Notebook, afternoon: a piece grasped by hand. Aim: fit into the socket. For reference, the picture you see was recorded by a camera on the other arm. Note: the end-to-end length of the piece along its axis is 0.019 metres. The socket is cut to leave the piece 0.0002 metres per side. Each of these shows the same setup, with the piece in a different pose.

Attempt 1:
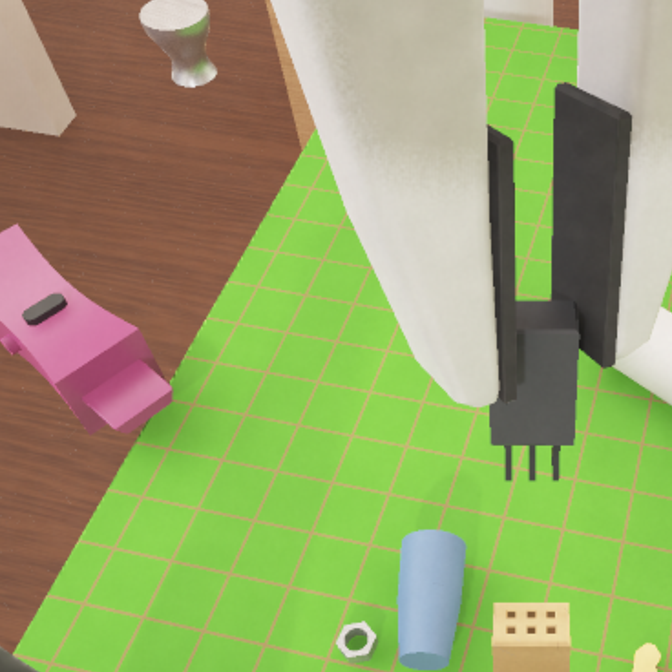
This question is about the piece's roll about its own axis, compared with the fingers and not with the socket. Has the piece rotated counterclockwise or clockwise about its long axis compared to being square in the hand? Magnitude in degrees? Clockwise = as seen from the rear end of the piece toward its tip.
clockwise, 31°
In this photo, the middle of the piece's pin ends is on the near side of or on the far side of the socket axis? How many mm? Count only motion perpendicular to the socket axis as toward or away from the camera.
0.0 mm
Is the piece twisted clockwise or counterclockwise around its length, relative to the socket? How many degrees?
0°
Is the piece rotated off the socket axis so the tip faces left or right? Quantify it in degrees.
0°
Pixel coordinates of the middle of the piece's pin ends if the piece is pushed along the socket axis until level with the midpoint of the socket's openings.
[531, 621]
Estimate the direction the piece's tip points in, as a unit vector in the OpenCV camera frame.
[-0.01, 0.77, 0.64]

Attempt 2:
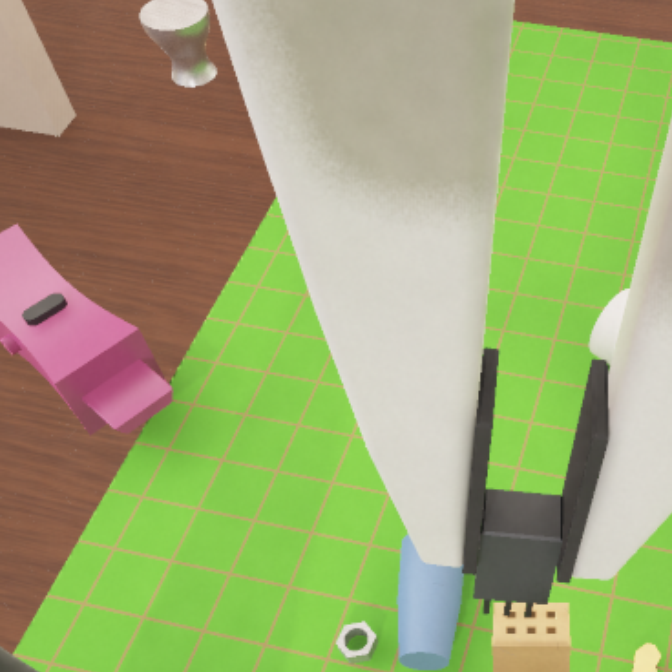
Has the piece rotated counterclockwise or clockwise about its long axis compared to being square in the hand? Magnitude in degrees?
0°
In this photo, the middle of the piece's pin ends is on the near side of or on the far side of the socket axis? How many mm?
near side, 1.1 mm
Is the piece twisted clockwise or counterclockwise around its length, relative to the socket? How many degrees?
clockwise, 2°
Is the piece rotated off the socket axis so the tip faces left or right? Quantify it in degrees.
left, 6°
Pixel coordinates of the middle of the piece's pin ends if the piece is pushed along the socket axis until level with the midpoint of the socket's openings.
[507, 628]
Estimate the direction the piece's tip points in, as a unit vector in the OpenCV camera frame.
[-0.11, 0.62, 0.78]

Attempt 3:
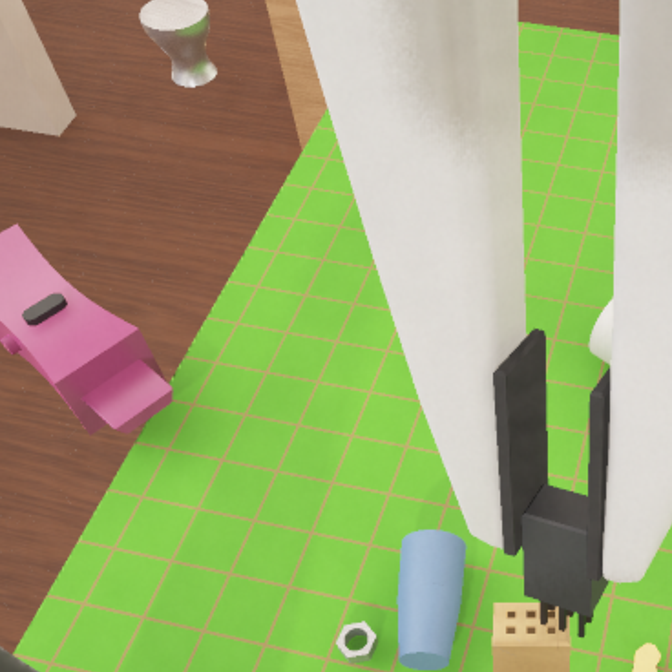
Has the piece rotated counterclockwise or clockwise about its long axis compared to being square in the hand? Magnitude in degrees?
0°
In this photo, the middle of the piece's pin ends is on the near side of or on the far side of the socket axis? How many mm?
near side, 0.3 mm
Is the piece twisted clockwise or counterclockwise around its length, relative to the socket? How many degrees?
clockwise, 24°
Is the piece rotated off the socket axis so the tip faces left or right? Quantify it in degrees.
right, 1°
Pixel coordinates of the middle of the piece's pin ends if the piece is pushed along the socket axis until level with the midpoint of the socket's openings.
[566, 624]
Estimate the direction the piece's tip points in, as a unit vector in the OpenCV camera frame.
[0.02, 0.77, 0.64]
